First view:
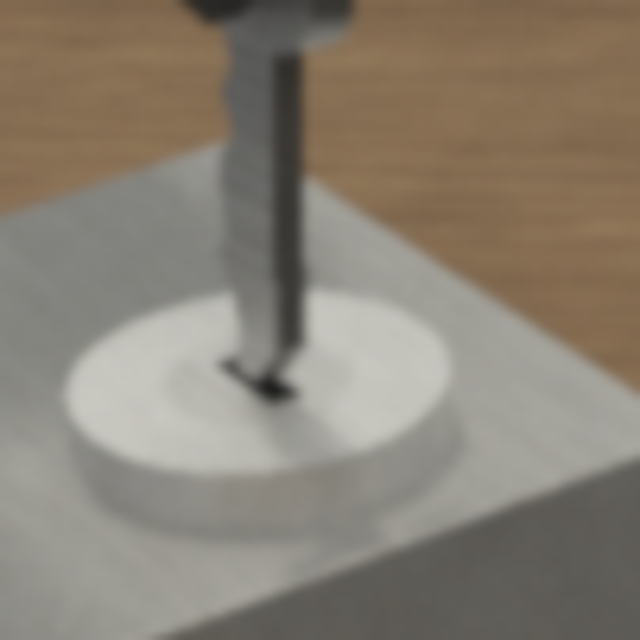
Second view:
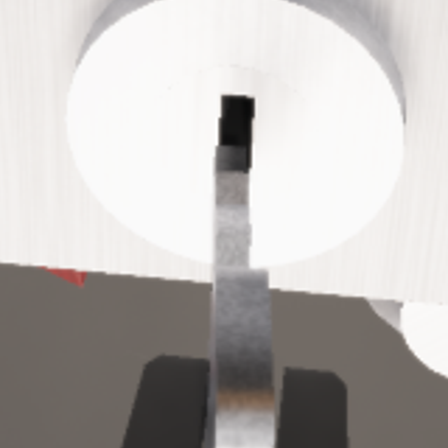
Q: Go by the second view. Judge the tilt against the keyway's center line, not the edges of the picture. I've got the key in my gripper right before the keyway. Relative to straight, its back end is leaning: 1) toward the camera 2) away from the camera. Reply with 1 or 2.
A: 1
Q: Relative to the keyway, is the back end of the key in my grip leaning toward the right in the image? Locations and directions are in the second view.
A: Yes
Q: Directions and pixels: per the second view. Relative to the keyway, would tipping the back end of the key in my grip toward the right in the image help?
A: No
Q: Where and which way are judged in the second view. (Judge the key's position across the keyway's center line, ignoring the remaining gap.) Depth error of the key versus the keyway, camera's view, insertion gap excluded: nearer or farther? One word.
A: farther
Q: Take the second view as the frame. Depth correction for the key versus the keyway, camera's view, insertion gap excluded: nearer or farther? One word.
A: nearer
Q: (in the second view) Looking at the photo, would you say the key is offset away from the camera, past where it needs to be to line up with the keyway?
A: Yes
